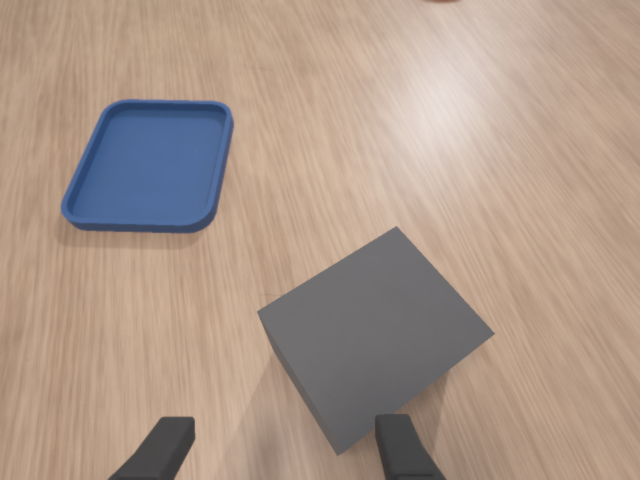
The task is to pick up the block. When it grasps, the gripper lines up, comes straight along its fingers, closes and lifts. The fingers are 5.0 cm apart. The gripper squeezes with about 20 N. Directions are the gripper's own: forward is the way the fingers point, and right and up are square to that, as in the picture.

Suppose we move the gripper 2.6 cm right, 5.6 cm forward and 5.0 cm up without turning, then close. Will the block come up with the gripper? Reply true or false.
false
